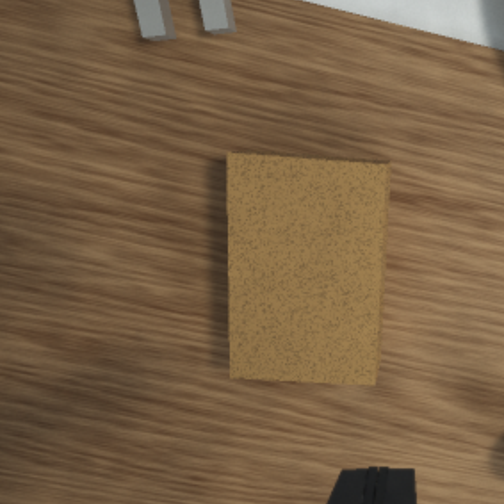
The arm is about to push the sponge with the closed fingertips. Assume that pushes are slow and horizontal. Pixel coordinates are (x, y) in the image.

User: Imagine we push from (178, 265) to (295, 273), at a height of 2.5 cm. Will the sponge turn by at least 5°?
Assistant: No
